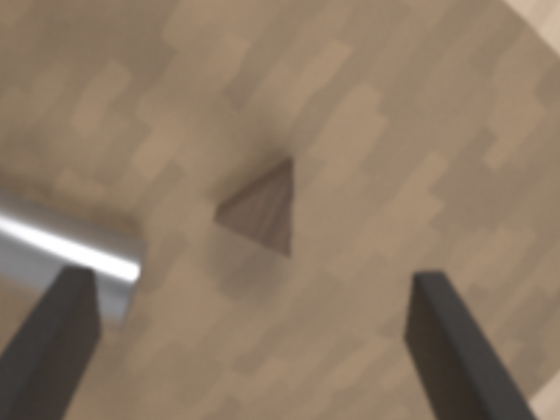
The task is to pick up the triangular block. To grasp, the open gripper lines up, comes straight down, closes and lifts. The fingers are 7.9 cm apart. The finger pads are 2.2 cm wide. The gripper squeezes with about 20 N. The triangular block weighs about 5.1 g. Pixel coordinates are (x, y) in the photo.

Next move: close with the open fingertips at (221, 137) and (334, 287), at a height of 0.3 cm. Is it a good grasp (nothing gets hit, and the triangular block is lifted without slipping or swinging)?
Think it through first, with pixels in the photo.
Way in: clear.
The fingers overlap it by 1.3 cm from their tips.
Width at the pads: 2.8 cm
Once gripped, the pads press on it head-on.
Weight: about 5.1 g
Center of mass: (265, 209), 0.3 cm horizontally from the middle of where it's gripped
The pads can hold that.
Answer: Yes.
